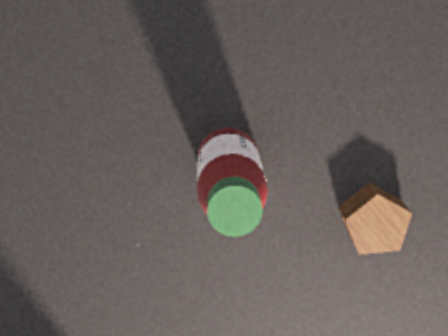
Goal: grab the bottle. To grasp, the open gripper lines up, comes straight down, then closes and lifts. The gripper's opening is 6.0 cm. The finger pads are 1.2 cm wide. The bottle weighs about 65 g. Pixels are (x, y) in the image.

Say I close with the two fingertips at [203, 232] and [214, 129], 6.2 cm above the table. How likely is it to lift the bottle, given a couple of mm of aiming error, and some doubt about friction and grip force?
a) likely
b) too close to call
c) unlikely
b
